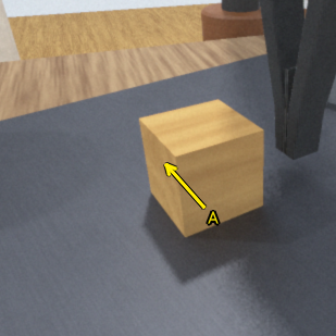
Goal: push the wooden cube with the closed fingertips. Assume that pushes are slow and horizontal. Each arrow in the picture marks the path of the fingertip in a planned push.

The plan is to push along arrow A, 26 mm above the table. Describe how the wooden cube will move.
It slides, and turns clockwise by about 35° (seen from above).
